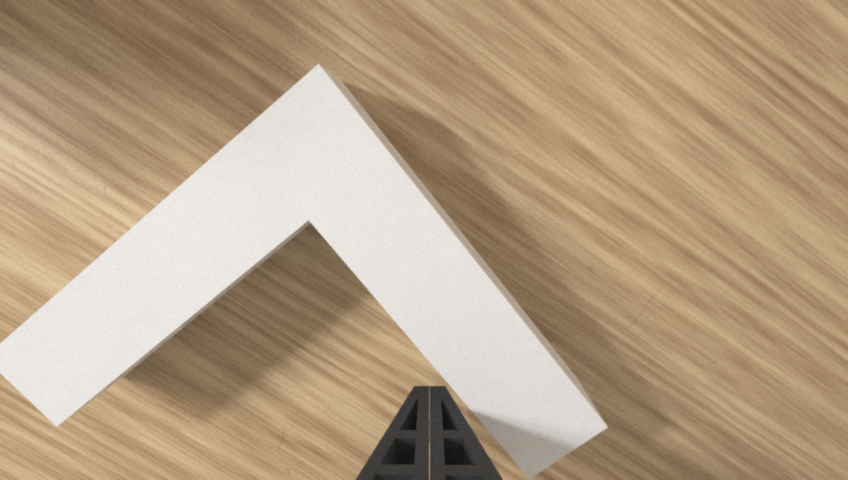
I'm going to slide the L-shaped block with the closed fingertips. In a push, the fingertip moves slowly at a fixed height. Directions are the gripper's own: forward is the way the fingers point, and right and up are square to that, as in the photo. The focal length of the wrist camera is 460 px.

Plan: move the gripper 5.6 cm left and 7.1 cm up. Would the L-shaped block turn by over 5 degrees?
No

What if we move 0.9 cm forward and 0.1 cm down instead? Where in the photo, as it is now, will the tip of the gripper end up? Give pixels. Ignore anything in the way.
[429, 395]

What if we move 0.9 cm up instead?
[429, 380]

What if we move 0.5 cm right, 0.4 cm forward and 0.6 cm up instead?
[446, 384]
